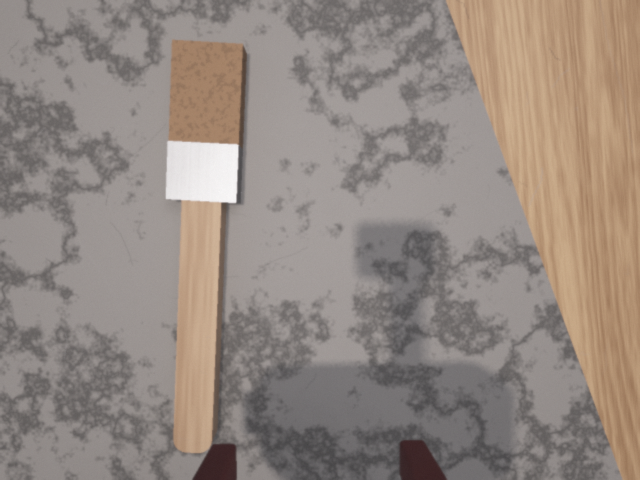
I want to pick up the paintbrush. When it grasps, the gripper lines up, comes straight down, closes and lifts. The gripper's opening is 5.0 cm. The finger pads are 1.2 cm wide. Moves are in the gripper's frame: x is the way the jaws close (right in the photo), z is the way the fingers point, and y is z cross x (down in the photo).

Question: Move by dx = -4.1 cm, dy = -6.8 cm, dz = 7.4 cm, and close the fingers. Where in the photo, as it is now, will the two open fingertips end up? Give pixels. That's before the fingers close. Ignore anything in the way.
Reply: (173, 232) and (280, 231)

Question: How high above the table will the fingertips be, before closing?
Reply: 0.7 cm

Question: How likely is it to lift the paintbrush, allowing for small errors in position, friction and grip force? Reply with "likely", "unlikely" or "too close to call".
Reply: likely

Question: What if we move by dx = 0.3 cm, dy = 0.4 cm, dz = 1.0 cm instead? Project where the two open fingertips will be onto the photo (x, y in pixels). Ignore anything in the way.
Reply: (252, 458) and (403, 455)

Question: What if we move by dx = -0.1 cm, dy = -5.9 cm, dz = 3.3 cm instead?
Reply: (246, 260) and (378, 258)

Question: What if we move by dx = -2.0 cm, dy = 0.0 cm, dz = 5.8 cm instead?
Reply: (214, 388) and (327, 386)

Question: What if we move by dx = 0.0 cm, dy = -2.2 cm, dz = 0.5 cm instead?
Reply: (237, 385) and (396, 382)

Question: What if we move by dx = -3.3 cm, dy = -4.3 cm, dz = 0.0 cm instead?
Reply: (122, 324) and (289, 322)
